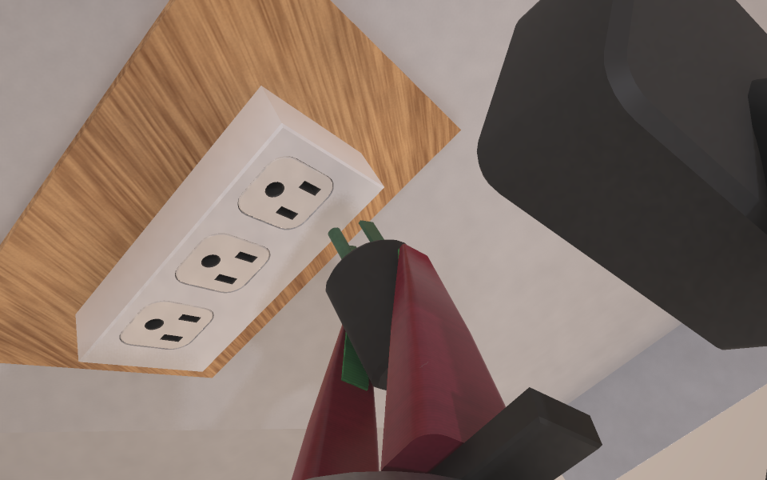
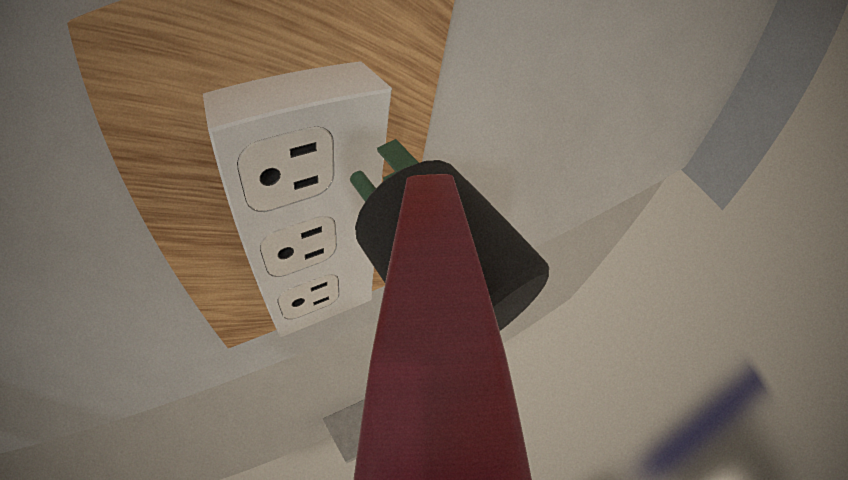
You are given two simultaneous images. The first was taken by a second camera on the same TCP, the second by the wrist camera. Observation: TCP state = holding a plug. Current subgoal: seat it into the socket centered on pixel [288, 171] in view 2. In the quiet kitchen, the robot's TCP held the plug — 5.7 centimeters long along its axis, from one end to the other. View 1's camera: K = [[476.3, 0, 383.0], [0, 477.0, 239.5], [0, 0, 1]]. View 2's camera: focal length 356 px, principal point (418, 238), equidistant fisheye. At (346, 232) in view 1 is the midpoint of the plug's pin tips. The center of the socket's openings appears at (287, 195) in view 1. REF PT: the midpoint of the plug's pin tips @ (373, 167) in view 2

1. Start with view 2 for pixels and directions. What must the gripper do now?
Turn the plug 14° clockwise, as seen from its back end. Shift the plug 22.0 mm left and 7.4 mm to the near side. Then push it straight in.
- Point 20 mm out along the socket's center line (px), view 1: (307, 235)
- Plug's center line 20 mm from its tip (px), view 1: (369, 273)
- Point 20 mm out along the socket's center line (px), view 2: (310, 215)
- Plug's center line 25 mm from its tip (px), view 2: (420, 223)
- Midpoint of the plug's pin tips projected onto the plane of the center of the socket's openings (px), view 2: (358, 147)
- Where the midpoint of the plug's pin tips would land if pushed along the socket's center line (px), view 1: (335, 213)
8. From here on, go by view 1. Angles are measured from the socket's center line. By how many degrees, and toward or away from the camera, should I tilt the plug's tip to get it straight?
2 degrees, away from the camera.
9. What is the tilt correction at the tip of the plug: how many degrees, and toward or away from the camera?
2° away from the camera
